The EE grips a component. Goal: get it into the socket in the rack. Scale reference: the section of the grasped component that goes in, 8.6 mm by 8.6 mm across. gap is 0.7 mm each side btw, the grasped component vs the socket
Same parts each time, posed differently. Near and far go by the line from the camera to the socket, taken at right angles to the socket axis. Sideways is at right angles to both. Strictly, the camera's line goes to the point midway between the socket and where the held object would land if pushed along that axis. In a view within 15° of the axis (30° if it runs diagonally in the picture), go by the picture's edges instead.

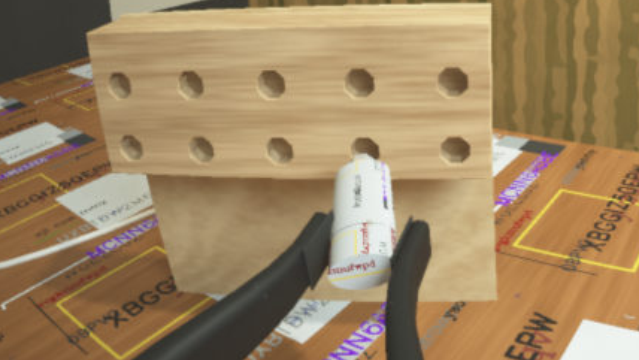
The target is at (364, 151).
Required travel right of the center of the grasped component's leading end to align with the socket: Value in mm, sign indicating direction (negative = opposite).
-1.0

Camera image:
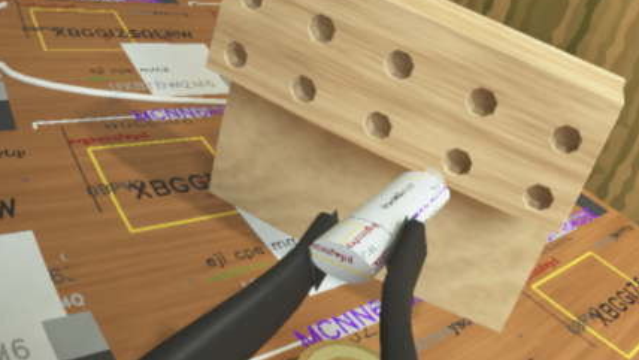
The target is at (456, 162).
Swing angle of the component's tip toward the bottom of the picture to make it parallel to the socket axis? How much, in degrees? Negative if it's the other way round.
-4.8
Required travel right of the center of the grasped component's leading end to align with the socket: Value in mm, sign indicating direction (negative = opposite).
3.5

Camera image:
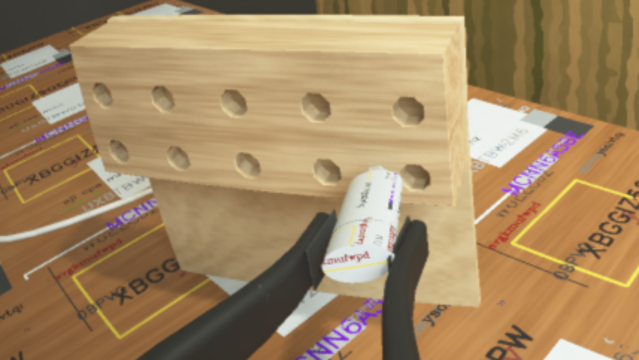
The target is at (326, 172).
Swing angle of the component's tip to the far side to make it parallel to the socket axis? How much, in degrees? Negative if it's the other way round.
-18.3
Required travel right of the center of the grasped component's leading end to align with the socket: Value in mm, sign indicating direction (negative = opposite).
-15.7

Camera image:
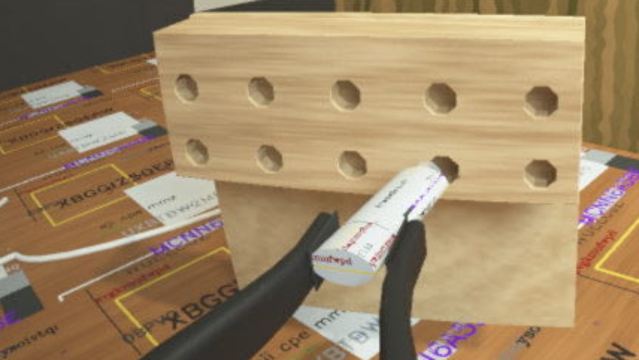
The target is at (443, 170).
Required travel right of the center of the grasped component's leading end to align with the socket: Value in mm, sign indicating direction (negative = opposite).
3.7

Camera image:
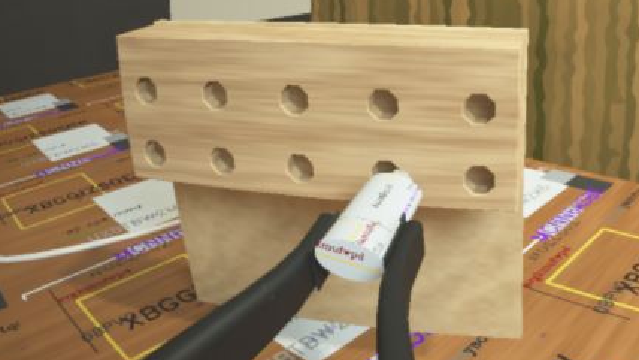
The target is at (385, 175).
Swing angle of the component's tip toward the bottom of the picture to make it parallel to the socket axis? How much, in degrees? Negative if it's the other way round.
-5.8
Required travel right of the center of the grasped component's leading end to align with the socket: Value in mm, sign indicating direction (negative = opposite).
-5.2

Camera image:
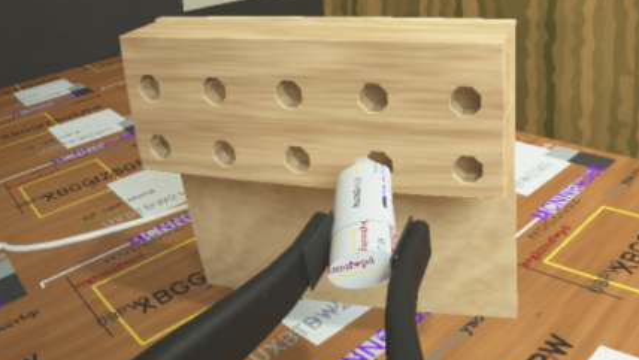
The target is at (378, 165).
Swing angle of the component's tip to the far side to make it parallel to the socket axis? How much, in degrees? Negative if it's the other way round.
-12.5
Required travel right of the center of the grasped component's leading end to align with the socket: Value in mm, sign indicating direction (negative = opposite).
3.4

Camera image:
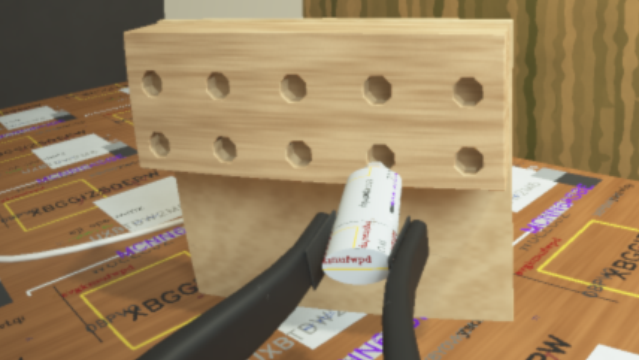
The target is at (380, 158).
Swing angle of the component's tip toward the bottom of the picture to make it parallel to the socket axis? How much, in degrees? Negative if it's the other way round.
0.0
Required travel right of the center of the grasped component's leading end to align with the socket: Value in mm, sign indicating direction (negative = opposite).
-2.3

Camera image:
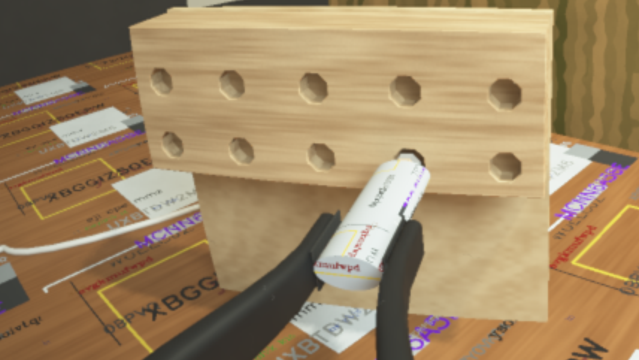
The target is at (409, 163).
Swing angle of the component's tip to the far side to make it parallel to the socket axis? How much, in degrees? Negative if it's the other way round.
0.0
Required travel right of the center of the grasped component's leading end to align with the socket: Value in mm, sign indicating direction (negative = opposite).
0.0
